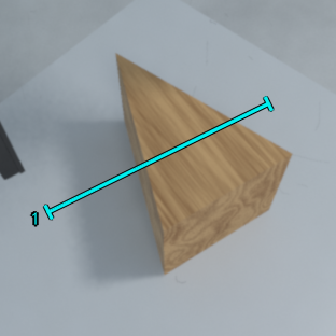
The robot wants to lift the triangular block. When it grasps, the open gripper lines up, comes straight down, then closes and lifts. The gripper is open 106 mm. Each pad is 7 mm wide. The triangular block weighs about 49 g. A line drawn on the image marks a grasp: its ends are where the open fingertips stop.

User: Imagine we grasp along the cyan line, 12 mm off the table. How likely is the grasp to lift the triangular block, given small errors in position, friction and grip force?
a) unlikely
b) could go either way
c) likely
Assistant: c
